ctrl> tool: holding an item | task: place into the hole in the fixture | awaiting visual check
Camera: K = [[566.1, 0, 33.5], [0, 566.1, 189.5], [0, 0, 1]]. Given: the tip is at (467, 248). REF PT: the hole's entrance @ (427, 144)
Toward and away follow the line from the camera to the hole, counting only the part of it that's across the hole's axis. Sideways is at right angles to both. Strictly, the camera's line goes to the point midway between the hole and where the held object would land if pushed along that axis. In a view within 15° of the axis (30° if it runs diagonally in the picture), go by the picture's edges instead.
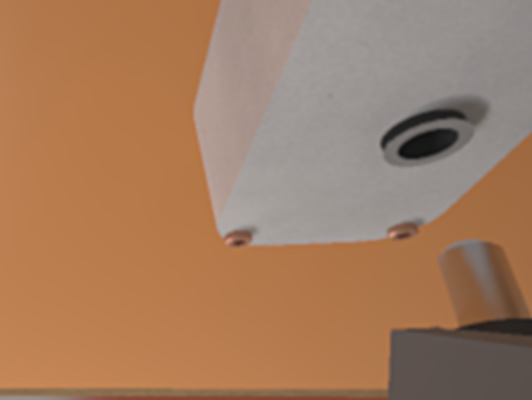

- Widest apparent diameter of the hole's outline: 65 px
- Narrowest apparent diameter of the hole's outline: 26 px
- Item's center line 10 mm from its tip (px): (490, 312)
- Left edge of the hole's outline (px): (397, 154)
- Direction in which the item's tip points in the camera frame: [0.11, -0.82, 0.57]
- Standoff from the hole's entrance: 1.84 cm
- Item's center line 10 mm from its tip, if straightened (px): (497, 313)
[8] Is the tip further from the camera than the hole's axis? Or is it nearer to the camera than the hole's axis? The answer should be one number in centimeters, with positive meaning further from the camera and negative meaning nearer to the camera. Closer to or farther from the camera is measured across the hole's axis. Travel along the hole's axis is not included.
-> +0.07
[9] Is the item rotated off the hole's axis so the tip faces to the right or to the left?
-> Right
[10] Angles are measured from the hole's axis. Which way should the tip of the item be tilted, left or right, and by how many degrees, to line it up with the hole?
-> Left, 3 degrees
